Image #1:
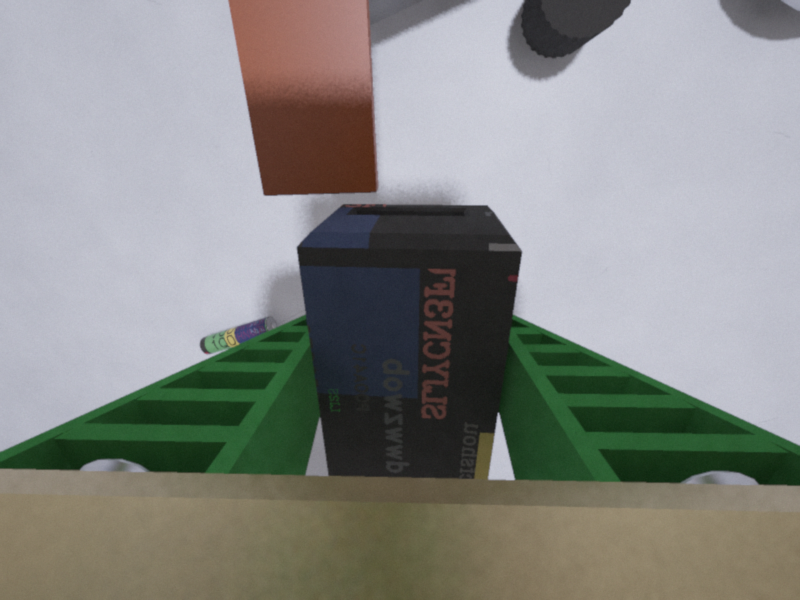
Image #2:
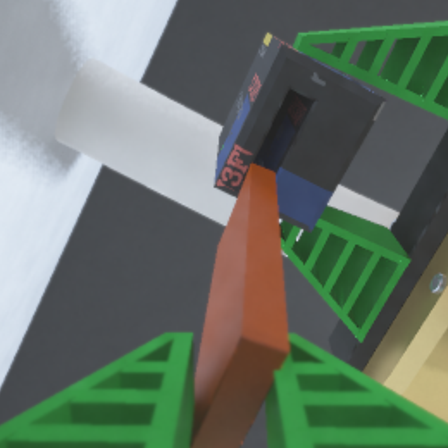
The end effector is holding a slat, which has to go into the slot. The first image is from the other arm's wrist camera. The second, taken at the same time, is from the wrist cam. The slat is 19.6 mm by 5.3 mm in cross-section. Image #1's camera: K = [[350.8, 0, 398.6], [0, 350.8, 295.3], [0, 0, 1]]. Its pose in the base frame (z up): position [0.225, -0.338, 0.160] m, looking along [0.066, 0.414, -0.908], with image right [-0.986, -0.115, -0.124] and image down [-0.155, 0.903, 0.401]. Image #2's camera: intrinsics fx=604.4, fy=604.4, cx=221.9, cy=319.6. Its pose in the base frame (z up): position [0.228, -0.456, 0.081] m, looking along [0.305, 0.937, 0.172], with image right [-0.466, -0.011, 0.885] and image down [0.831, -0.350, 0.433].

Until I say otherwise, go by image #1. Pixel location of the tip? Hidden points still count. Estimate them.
[323, 192]
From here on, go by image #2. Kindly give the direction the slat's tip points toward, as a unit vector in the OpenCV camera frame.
[0.06, -0.47, 0.88]
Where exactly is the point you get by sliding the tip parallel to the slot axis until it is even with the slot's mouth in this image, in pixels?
[245, 205]
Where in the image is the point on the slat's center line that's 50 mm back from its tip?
[237, 319]
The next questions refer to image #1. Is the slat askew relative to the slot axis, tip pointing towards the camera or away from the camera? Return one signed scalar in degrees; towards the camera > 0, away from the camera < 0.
+2
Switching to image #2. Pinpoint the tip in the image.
[245, 210]
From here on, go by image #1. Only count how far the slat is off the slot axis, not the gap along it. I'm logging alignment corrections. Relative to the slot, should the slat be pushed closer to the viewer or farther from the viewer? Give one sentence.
It should be pushed closer to the viewer.
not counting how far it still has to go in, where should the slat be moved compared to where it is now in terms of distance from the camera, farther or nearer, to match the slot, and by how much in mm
nearer, 2.9 mm
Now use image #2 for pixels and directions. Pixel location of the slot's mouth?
[278, 141]
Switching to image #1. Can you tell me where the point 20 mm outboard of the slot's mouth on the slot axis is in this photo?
[408, 80]
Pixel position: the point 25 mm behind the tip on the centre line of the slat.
[303, 20]
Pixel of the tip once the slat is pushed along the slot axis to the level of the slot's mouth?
[324, 210]
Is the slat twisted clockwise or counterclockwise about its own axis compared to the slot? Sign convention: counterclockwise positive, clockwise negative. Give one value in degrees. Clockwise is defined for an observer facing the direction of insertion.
+5
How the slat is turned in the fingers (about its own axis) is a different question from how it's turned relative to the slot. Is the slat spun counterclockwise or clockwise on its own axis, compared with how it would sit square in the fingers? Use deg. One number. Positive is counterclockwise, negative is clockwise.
-21
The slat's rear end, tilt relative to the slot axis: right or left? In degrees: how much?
left, 1 degree
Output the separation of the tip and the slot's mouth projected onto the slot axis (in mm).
3.1 mm
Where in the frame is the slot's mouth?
[408, 211]
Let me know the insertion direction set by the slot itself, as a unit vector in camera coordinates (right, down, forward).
[0.01, 0.90, 0.43]
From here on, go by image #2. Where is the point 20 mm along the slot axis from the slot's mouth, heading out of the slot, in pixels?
[286, 163]
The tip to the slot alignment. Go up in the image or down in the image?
up
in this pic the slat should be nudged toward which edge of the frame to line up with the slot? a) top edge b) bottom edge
a
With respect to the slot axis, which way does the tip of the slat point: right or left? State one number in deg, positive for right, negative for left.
+2
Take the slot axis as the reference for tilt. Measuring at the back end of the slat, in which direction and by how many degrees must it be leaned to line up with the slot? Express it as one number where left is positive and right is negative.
-2°
